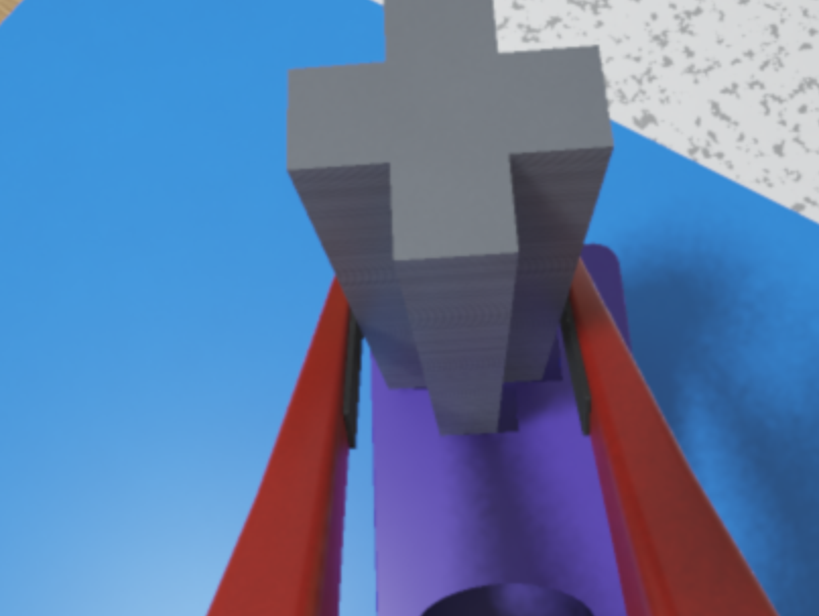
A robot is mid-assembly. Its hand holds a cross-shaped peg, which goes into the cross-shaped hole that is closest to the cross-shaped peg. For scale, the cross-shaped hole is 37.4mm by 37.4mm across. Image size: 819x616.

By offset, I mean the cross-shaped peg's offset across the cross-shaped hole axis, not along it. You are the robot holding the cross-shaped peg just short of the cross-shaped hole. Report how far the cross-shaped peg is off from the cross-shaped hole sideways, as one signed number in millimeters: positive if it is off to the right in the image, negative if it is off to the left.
-5.4 mm
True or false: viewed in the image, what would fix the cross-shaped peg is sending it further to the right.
True
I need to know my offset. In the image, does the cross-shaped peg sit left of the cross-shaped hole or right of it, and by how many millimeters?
Left of it, 5.4 mm
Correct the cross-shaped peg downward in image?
No
